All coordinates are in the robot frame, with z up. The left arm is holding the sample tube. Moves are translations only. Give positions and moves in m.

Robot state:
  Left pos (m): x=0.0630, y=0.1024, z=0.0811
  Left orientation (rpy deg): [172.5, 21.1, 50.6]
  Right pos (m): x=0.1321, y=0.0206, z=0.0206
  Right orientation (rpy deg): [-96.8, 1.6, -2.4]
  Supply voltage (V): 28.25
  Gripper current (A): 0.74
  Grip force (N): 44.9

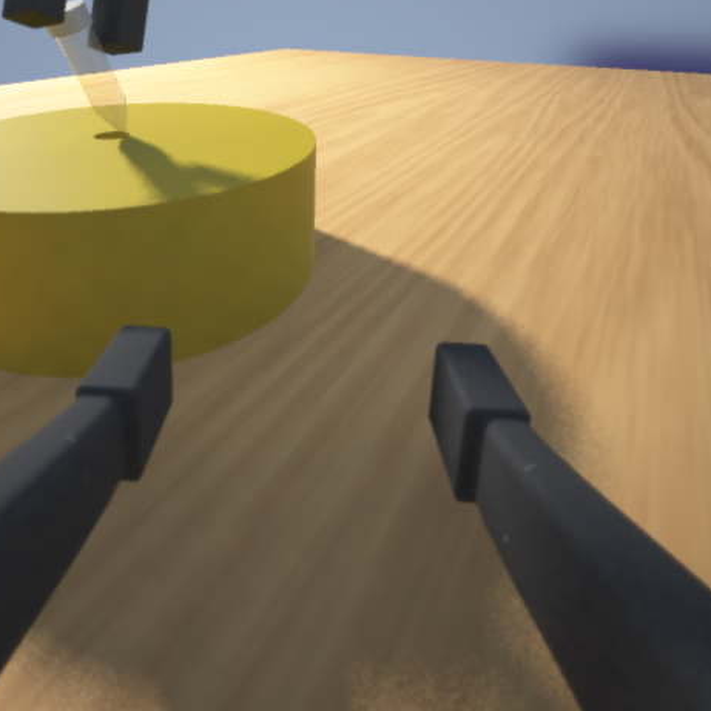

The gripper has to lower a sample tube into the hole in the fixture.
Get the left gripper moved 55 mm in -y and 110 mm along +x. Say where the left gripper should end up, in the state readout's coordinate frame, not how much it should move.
x=0.1730, y=0.0474, z=0.0811
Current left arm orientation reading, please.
[172.5, 21.1, 50.6]
